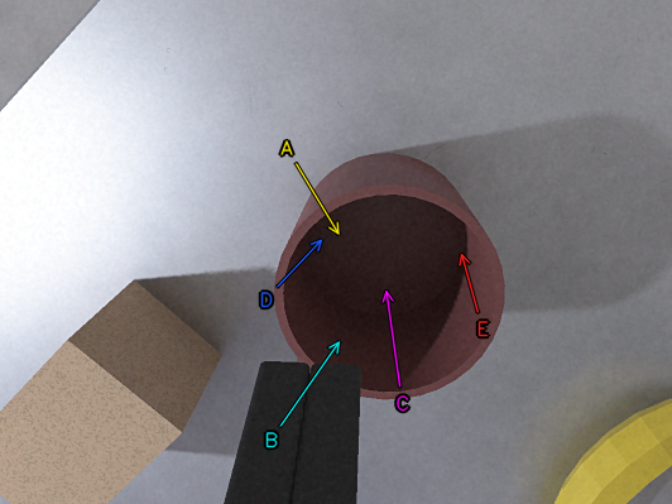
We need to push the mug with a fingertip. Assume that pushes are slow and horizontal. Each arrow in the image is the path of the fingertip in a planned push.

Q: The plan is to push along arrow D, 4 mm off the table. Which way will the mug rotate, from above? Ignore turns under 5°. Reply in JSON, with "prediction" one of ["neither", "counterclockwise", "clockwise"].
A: {"prediction": "clockwise"}
